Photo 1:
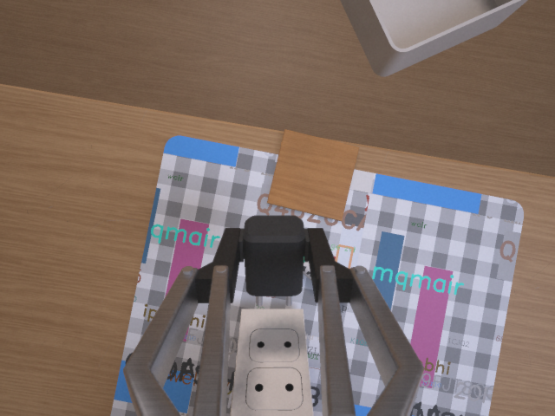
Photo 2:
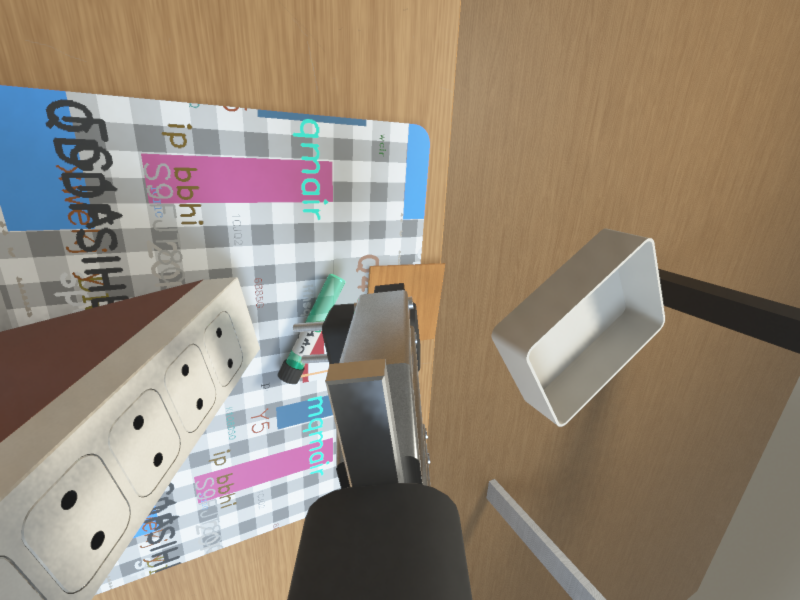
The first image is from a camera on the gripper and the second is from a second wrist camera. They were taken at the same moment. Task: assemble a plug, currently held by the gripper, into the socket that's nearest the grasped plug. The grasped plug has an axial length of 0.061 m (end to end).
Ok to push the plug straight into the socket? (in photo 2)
Yes. It's lined up and straight, so push it straight in.
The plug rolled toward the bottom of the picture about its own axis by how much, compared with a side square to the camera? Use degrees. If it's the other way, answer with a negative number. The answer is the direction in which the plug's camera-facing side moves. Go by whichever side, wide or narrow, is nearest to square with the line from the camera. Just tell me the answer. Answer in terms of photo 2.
32
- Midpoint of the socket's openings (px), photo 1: (274, 344)
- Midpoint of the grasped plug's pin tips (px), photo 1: (274, 304)
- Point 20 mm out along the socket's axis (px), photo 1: (274, 324)
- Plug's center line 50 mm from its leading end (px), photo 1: (274, 241)
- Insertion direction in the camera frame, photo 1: [0.00, 0.87, 0.50]
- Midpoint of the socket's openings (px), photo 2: (224, 348)
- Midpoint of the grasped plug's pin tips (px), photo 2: (298, 344)
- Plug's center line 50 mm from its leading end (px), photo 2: (395, 338)
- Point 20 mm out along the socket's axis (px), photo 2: (261, 345)
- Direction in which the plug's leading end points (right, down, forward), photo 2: [-0.99, 0.07, 0.11]
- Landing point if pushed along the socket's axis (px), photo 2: (224, 348)
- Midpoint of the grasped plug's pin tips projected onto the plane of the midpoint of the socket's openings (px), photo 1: (274, 345)
